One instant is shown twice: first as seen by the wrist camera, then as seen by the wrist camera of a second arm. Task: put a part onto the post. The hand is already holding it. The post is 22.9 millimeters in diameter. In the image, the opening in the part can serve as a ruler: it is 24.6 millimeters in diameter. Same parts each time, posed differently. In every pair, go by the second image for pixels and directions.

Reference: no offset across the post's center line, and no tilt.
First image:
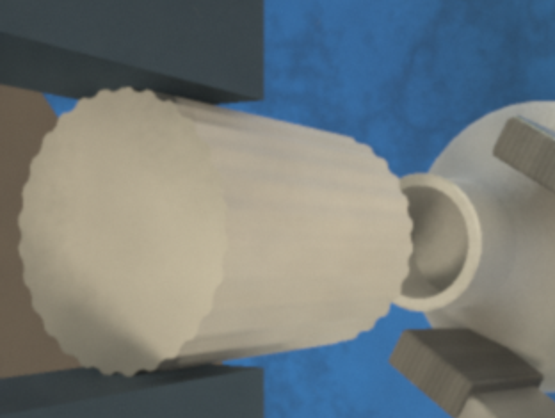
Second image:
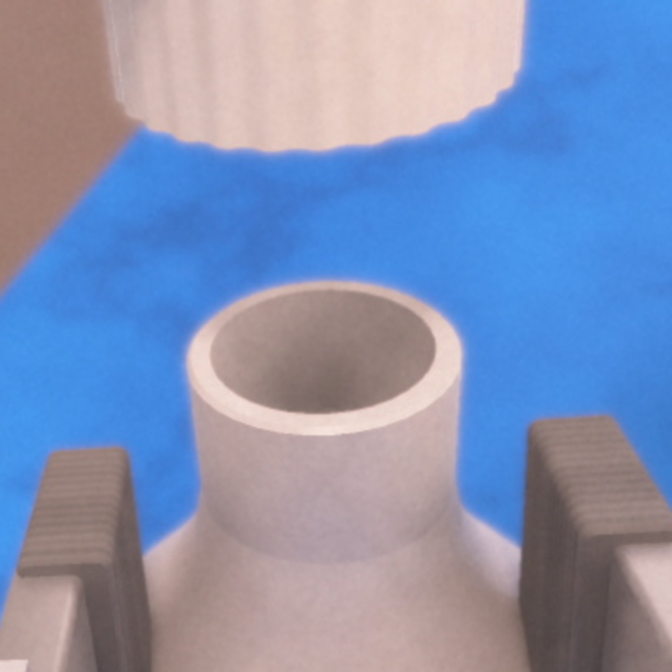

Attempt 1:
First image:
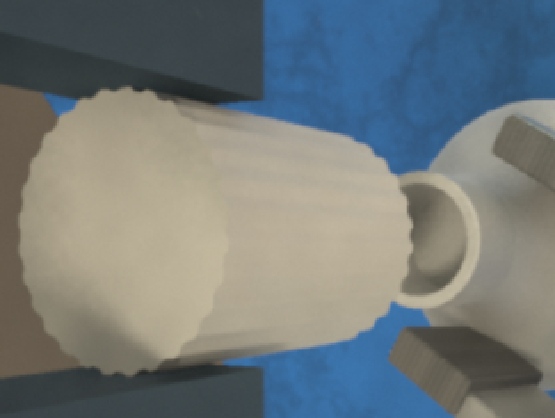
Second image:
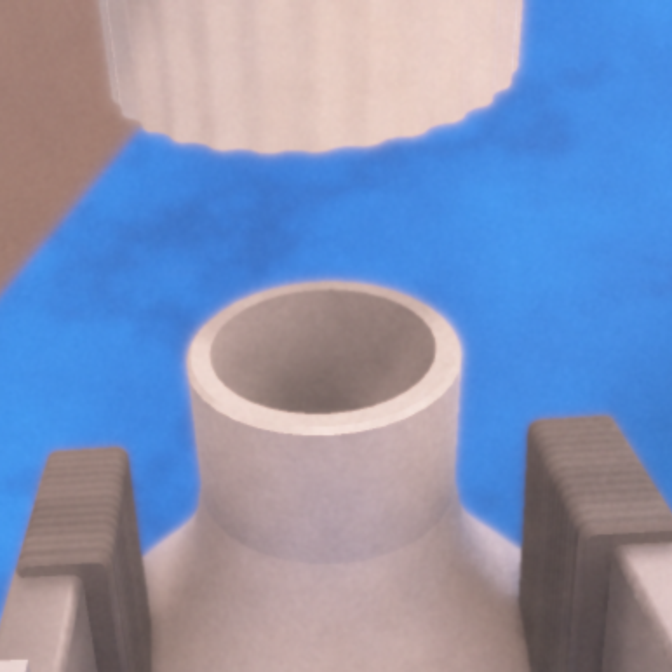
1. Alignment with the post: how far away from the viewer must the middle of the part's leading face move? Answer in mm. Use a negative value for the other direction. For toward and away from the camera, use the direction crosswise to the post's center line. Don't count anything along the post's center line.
0.3
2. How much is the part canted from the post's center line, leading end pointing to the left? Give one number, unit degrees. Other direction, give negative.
0
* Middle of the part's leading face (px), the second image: [309, 68]

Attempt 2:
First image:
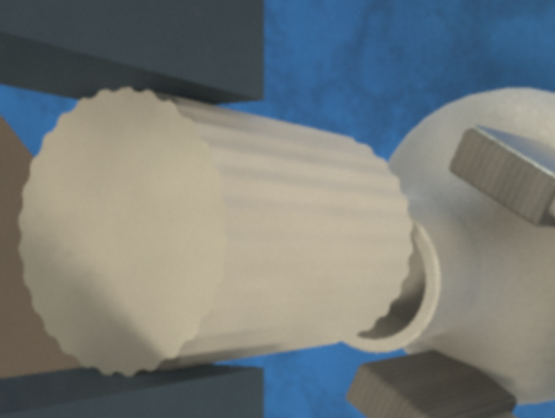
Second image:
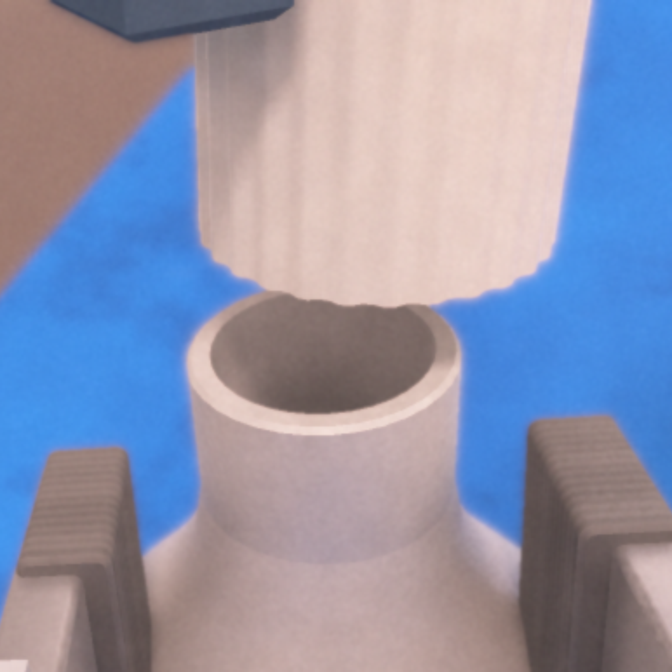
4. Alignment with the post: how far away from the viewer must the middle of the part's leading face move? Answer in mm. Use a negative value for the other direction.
-4.5
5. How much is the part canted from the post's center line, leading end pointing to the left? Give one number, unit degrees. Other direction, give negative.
3
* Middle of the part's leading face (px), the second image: [372, 227]

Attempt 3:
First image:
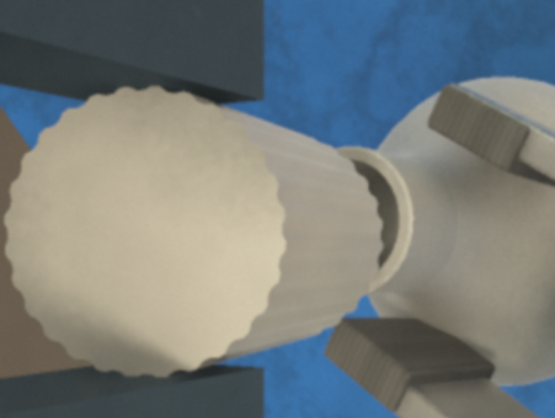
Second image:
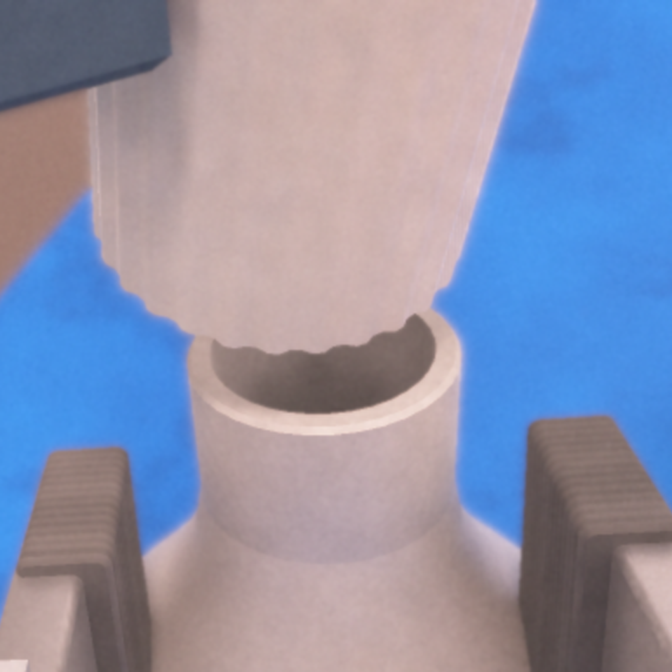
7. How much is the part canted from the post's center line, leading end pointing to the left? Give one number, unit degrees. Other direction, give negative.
8
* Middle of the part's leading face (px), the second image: [276, 215]

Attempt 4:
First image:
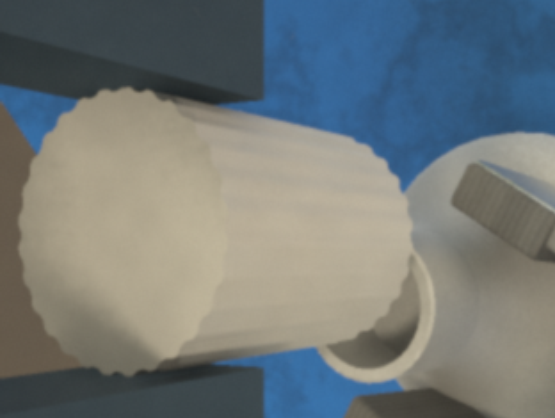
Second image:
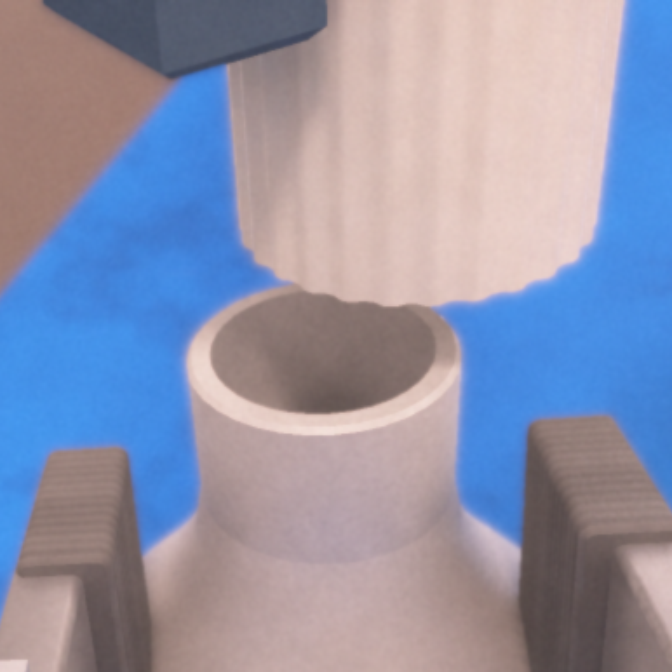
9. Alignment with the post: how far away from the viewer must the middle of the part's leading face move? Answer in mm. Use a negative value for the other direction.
-5.9
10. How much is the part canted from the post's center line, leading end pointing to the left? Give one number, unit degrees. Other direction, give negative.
0
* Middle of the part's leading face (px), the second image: [412, 215]

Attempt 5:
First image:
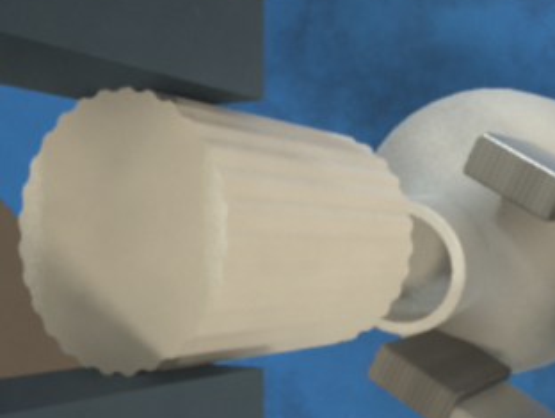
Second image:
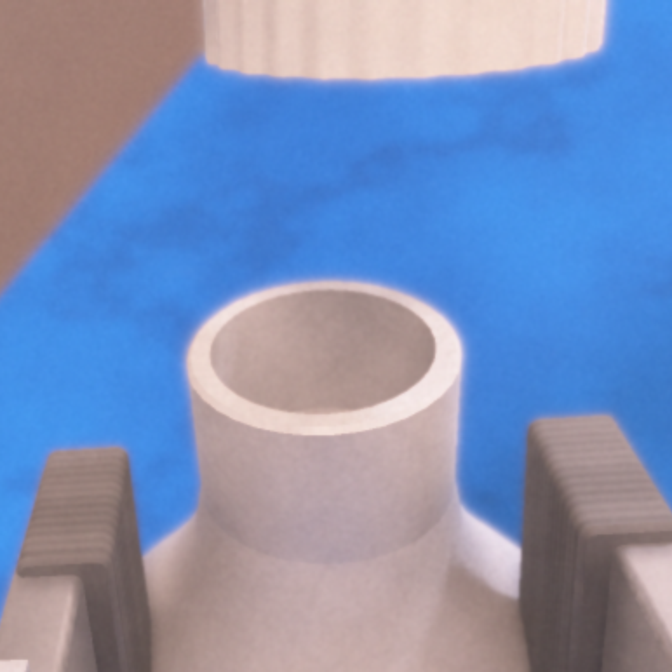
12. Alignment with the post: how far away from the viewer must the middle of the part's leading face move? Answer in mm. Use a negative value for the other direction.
-4.5
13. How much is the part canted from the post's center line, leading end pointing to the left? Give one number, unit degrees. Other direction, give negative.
1
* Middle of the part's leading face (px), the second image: [397, 48]
